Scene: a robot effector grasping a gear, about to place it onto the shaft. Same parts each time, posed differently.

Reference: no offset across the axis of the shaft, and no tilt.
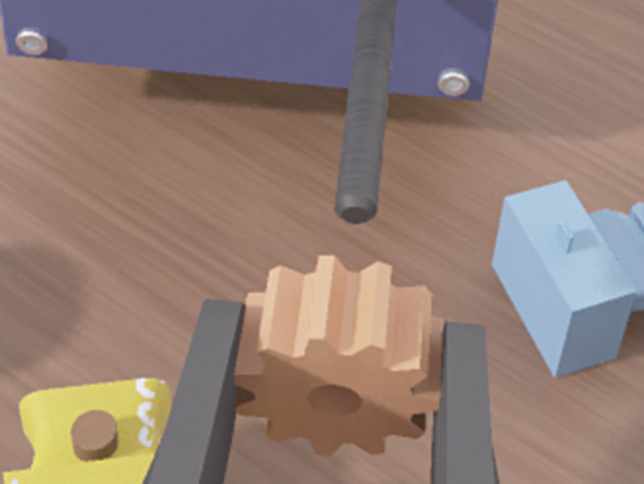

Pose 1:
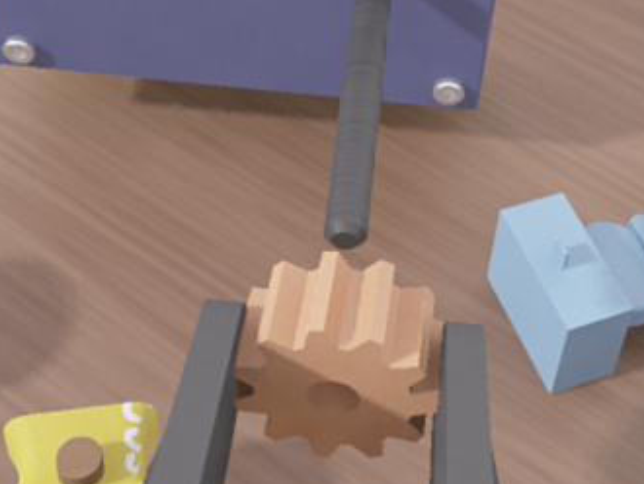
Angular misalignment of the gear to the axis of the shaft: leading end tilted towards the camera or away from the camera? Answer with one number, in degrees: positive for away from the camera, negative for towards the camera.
3
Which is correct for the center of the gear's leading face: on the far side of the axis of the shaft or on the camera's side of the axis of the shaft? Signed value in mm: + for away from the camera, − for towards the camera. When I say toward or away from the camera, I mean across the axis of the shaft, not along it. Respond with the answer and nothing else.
0
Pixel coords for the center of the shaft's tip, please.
(344, 241)
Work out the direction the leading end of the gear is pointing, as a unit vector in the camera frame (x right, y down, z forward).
[0.10, -0.61, 0.79]

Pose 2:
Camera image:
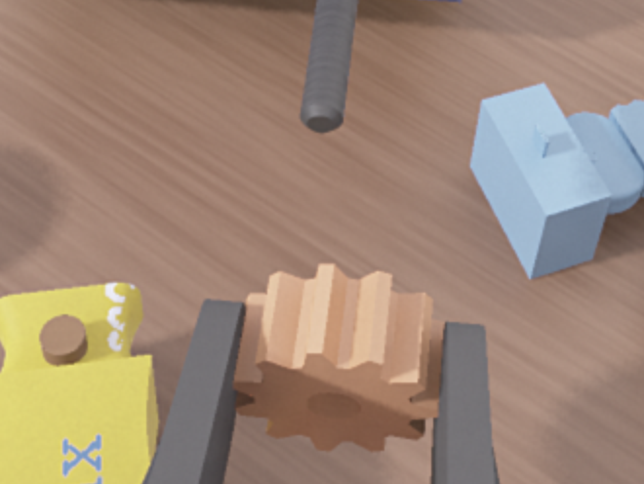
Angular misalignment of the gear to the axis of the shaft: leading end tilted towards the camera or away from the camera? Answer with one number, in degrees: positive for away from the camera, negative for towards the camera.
-1
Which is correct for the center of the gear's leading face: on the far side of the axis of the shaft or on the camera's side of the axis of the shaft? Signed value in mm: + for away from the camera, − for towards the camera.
8
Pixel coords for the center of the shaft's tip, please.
(320, 124)
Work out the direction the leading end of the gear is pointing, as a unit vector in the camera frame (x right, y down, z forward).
[0.08, -0.72, 0.69]

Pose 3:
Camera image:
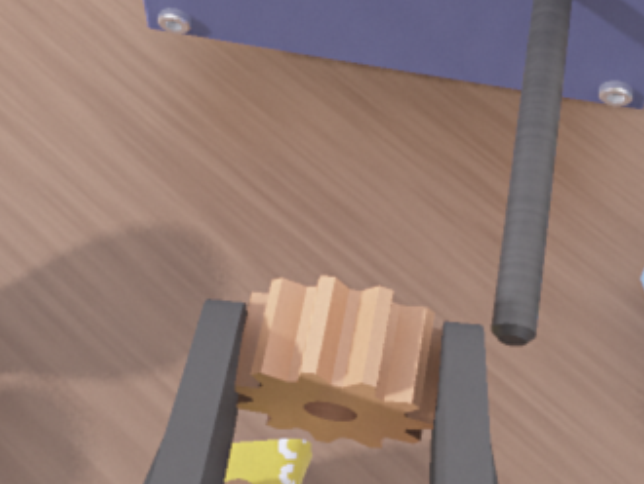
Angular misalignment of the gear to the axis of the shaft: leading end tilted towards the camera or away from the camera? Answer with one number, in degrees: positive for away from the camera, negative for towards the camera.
0
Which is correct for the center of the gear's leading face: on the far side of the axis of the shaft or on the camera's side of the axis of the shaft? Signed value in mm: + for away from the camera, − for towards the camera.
-4
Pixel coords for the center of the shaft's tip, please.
(512, 340)
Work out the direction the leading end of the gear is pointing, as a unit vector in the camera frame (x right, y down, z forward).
[0.15, -0.80, 0.59]

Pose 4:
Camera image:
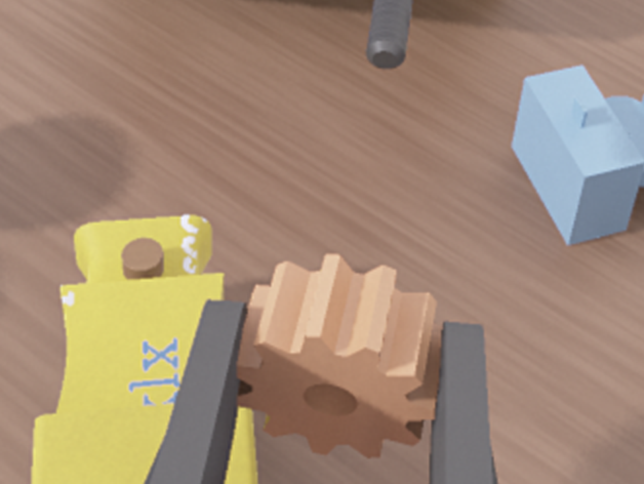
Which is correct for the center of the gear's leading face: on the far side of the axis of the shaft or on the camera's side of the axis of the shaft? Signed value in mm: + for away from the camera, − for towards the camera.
4
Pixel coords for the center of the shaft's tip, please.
(384, 60)
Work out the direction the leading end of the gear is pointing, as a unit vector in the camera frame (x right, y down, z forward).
[0.15, -0.63, 0.76]
